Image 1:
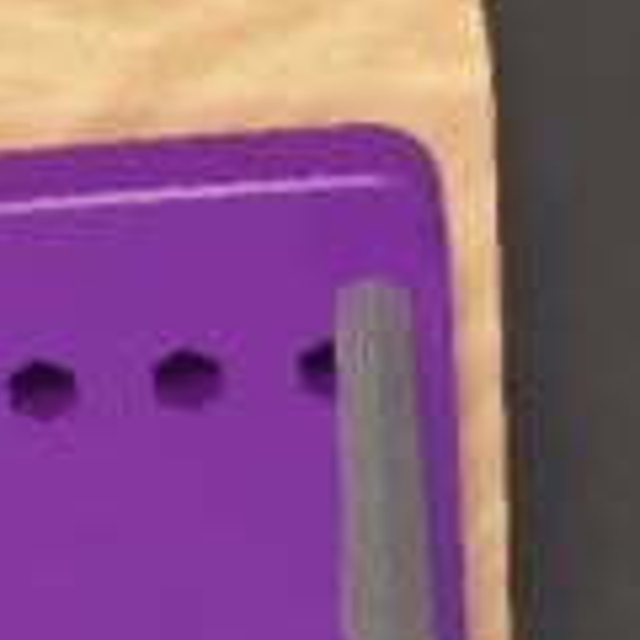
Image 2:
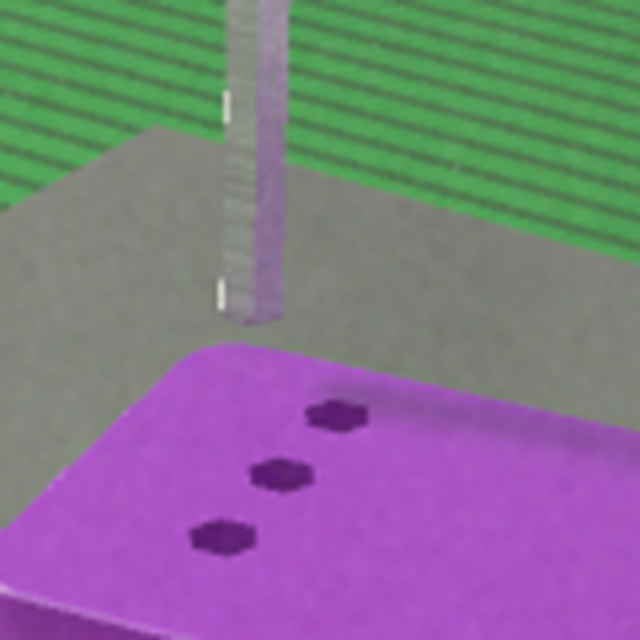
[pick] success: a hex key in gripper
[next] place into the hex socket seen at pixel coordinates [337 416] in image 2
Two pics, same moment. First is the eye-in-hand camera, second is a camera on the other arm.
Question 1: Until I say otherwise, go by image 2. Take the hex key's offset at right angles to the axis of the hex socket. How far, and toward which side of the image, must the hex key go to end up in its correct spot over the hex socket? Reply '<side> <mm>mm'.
right 8mm

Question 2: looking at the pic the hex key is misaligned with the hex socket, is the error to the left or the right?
to the left

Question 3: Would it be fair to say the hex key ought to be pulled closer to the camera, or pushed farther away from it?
pulled
